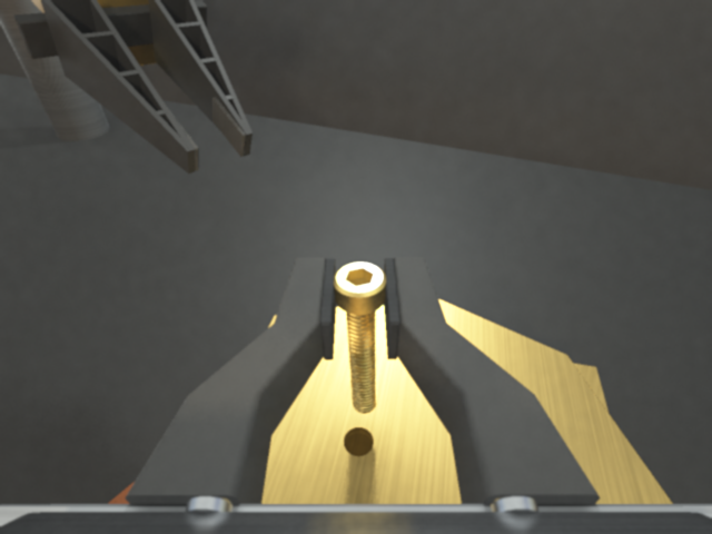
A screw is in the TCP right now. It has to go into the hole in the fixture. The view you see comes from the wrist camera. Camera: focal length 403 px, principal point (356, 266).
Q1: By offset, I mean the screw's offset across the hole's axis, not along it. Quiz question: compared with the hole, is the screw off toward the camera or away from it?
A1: Away from it
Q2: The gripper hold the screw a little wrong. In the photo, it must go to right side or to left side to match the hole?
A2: Left side
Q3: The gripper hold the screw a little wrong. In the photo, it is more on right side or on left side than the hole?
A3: Right side
